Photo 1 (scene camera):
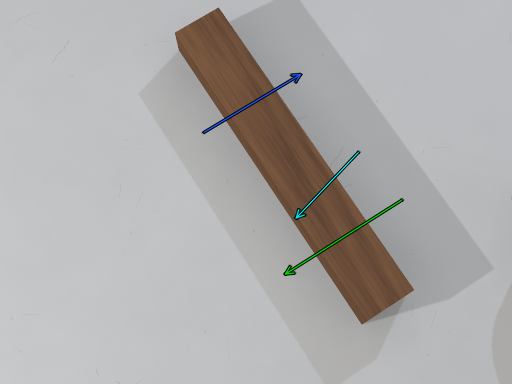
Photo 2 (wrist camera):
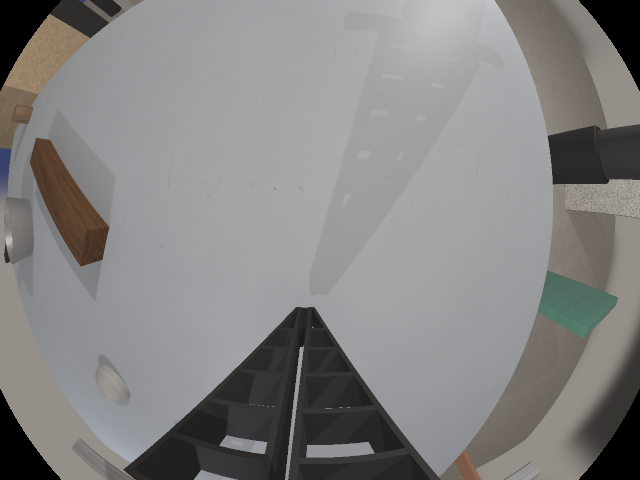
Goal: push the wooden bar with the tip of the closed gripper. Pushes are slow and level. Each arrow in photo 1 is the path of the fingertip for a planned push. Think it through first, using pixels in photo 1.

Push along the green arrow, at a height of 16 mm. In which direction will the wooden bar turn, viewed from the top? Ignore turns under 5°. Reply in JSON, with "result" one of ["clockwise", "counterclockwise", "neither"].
Center of mass: (288, 161)
Path: (402, 199) to (285, 274)
Looking along the push, its line passes 67 mm left of the center of mass.
Pushing on the left turns it clockwise.
Answer: {"result": "clockwise"}
